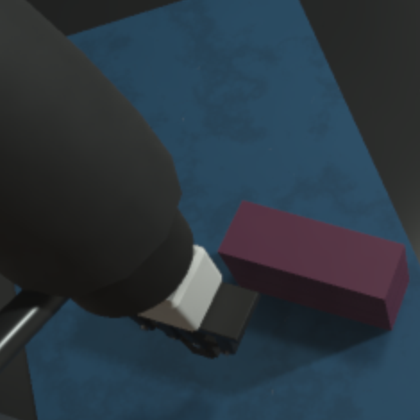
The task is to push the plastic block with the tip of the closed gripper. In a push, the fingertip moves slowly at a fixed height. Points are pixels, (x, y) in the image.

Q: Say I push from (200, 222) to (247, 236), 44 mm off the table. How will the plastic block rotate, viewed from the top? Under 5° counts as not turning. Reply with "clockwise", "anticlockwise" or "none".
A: none

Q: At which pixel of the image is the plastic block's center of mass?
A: (318, 266)

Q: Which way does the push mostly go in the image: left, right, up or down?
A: right
